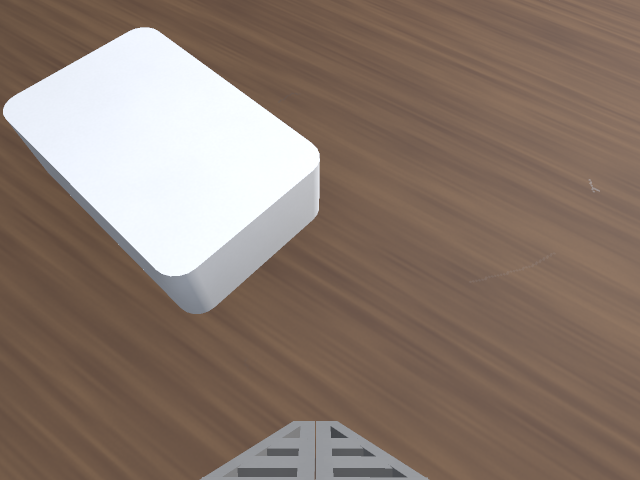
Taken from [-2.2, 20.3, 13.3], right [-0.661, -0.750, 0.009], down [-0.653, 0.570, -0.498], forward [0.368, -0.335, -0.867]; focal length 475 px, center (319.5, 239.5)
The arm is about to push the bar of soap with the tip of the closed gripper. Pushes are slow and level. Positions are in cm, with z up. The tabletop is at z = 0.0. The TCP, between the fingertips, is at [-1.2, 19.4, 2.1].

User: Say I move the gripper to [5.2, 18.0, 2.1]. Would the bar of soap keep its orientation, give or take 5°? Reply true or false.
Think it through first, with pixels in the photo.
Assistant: The push goes from [315, 441] to [202, 218].
In the photo, it goes mostly up.
The center of mass is at [168, 158]. Projected to the push's height, it's at [161, 142].
The push's line passes through the center of mass.
Pushing up, through the center of mass, slides it with almost no turn.
Answer: true
